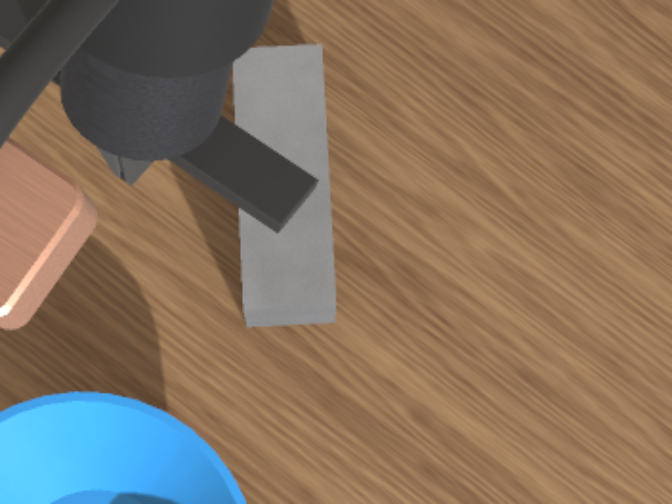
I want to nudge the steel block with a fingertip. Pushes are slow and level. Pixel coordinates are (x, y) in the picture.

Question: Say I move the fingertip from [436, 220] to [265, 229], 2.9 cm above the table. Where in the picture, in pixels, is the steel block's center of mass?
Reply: [284, 187]

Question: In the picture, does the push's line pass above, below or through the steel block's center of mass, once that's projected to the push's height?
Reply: Below it

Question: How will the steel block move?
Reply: It slides, and turns clockwise by about 30° (seen from above).
